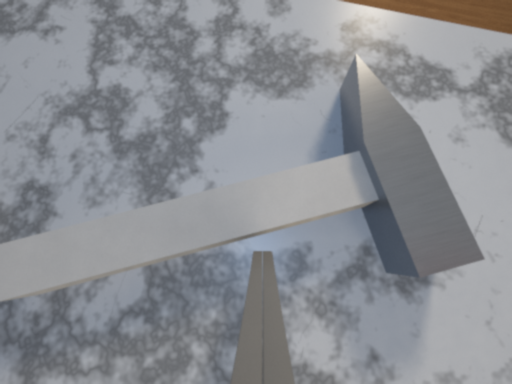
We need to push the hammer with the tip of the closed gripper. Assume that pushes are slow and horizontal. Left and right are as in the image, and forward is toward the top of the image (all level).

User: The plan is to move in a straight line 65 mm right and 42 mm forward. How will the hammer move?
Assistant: It slides, and turns clockwise by about 10° (seen from above).

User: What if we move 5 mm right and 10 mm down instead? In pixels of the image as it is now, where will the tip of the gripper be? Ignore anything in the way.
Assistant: (270, 256)

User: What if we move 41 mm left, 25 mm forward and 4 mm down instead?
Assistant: (189, 209)

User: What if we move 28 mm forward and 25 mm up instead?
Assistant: (262, 192)

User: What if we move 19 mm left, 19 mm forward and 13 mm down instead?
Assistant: (230, 222)

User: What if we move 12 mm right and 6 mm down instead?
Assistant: (284, 256)

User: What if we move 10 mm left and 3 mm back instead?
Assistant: (242, 261)
